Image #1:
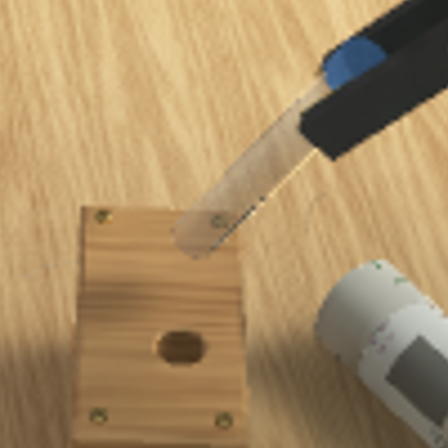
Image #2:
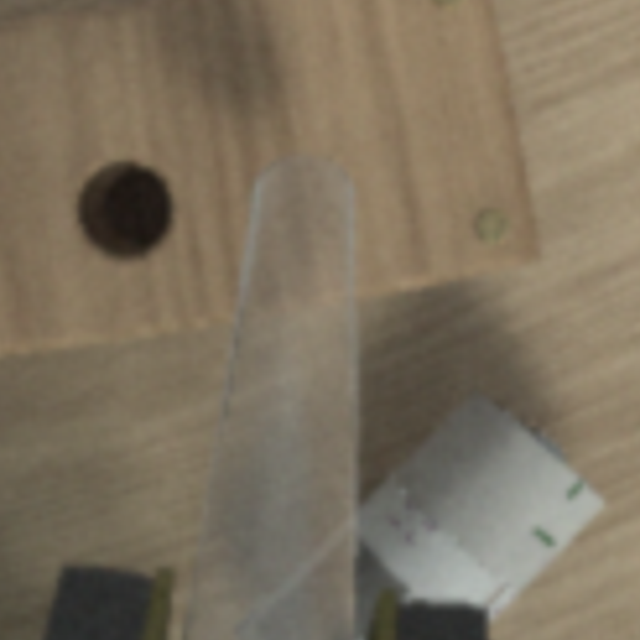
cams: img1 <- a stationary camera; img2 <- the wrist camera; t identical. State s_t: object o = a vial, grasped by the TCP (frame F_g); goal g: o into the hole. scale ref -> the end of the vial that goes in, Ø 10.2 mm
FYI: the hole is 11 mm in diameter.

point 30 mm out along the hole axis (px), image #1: (188,249)
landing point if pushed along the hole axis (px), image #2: (295,194)
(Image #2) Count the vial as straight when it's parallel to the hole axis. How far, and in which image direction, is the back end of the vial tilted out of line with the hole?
5° to the left
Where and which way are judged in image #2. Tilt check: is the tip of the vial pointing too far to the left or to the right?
right
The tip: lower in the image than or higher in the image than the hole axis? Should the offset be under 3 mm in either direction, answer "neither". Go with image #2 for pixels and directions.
neither
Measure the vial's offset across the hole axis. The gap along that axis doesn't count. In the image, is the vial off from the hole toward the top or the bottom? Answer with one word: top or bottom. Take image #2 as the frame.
top
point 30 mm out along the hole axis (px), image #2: (97,214)
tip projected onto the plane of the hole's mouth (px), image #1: (186,285)
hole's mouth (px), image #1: (180,346)
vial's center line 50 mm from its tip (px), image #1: (306,123)
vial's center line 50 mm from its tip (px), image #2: (276,545)
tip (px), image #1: (190,241)
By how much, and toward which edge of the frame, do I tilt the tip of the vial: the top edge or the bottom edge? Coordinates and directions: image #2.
28° toward the bottom edge
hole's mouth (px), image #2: (124,209)
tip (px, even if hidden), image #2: (303,194)
